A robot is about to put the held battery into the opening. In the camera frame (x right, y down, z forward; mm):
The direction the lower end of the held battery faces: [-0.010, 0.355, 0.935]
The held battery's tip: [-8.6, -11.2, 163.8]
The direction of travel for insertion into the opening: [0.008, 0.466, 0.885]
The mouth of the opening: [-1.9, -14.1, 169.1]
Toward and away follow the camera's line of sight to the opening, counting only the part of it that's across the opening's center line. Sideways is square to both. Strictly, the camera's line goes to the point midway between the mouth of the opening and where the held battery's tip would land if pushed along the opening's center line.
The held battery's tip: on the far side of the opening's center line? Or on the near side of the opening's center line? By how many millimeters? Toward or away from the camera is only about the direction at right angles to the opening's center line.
Near side, 5 mm
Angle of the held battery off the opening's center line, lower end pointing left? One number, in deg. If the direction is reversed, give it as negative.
+1
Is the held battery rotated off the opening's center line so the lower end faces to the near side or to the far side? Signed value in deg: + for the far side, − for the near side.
+7
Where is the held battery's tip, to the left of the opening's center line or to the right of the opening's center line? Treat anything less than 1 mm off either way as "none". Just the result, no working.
Left
